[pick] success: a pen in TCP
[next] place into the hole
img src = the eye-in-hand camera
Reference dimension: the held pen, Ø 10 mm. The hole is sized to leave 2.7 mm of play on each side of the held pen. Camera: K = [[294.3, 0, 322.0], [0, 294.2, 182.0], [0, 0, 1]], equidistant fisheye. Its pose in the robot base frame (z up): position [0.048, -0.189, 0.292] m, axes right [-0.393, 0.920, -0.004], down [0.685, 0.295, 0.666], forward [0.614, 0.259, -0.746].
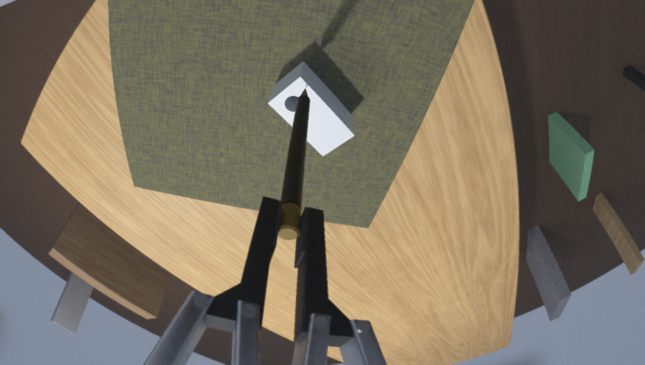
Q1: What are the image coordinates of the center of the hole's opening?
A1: [293, 104]
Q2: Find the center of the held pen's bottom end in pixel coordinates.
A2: [305, 88]
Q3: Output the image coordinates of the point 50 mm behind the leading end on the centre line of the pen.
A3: [301, 118]
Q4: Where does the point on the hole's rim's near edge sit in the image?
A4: [294, 95]
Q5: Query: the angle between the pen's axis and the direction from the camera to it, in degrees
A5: 24°
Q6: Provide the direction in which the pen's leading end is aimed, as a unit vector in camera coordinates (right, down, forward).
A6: [0.00, -0.67, 0.75]
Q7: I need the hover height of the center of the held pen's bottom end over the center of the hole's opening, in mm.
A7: 2 mm
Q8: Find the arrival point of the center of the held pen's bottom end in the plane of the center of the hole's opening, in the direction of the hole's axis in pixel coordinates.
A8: [305, 87]
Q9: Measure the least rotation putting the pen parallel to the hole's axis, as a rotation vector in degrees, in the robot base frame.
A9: [0, 0, 0]
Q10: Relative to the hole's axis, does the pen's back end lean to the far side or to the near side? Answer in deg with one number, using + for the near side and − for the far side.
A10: 0
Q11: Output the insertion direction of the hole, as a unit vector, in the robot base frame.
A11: [0.00, 0.00, -1.00]
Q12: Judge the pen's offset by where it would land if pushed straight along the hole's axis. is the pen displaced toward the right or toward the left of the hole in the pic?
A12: toward the right
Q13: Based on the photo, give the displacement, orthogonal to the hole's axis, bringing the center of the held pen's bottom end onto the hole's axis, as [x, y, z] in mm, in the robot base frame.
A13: [17.8, -3.8, 0.0]
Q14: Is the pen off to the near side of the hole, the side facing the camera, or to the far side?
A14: near
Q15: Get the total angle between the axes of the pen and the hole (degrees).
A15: 0°
